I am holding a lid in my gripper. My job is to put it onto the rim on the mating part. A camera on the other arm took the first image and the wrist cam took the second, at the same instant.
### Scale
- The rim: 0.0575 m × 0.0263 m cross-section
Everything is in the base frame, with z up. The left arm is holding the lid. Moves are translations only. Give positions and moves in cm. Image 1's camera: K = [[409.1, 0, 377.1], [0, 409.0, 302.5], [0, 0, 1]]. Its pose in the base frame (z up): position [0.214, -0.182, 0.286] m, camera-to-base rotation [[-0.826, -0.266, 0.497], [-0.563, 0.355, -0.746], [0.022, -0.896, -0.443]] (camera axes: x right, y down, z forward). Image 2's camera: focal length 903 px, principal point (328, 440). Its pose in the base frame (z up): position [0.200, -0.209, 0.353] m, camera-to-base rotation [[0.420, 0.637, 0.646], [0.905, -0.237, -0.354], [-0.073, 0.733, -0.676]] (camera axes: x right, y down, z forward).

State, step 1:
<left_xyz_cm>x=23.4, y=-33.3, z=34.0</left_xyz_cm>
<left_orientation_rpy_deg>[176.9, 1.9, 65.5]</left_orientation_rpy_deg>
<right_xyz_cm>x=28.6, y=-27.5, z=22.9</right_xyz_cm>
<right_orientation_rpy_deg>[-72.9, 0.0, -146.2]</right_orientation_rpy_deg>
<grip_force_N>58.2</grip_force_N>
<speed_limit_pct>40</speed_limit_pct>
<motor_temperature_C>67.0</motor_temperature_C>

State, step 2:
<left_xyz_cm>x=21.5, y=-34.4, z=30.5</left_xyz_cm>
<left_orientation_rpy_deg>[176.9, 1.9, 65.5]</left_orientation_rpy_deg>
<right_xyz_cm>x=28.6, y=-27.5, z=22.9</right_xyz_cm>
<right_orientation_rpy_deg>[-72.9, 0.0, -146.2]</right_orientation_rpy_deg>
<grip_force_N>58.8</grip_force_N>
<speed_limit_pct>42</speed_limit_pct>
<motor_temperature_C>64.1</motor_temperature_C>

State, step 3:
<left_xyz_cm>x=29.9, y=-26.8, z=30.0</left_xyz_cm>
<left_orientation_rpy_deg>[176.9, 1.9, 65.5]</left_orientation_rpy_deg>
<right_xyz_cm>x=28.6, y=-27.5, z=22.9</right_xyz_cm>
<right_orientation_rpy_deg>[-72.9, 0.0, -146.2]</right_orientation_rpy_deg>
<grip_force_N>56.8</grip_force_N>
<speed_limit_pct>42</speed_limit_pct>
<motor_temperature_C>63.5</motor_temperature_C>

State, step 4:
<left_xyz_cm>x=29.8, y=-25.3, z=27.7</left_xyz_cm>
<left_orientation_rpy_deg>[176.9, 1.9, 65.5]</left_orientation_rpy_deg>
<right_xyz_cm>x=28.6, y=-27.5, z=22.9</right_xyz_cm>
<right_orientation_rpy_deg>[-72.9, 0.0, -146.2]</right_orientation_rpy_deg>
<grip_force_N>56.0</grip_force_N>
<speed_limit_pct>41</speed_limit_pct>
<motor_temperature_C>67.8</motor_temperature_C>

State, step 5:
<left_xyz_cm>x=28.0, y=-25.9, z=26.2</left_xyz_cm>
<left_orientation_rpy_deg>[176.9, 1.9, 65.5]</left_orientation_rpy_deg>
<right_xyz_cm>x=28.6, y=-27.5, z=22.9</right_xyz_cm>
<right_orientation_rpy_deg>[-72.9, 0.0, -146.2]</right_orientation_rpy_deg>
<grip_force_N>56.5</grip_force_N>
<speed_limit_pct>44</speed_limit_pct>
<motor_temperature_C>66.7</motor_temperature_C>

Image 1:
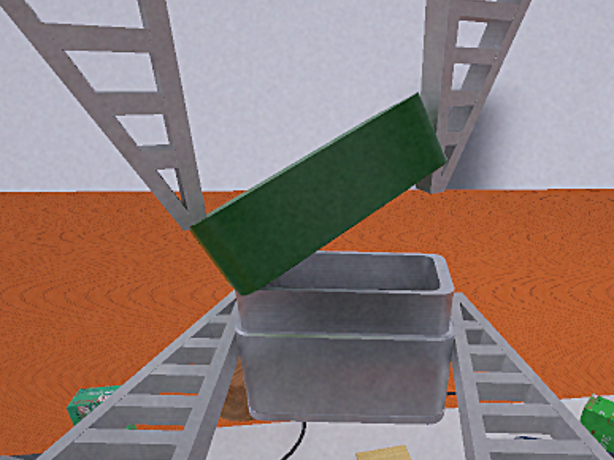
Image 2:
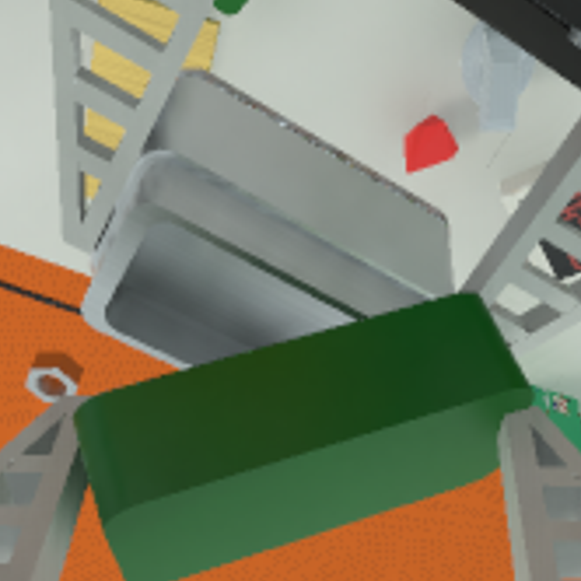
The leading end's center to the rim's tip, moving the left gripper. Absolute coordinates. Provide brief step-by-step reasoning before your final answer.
Now at x=28.0, y=-25.9, z=26.2
Move by x=0.1, y=-0.5, z=-1.5
x: 28.0 + 0.1 = 28.1
y: -25.9 - 0.5 = -26.4
z: 26.2 - 1.5 = 24.7
=> x=28.1, y=-26.4, z=24.7
